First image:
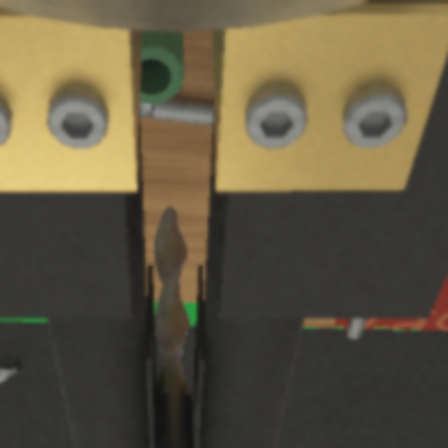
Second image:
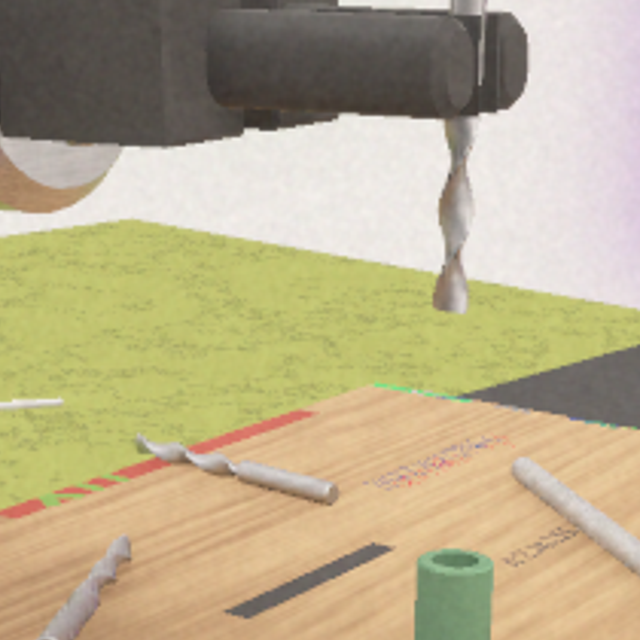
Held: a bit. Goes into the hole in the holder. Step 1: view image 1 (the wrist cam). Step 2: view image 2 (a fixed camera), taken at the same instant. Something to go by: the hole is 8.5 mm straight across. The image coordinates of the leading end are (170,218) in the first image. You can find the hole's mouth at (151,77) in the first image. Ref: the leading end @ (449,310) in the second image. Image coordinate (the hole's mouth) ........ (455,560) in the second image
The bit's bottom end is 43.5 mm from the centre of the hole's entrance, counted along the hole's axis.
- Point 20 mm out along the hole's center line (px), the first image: (150,147)
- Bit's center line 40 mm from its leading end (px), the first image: (174,408)
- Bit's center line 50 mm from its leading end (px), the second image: (467,14)
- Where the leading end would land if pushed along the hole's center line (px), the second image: (439,549)
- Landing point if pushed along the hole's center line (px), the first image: (170,54)
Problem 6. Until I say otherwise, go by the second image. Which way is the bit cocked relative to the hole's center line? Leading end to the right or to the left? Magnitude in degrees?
Left, 1°
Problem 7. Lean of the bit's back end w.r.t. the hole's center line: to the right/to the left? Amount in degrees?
Right, 1°
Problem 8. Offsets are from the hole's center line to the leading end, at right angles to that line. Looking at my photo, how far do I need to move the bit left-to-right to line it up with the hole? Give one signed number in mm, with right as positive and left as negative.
+3 mm
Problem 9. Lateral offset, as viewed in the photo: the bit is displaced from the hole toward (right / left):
Left
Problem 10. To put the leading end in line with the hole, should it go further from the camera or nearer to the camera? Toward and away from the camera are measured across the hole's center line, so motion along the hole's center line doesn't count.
Nearer
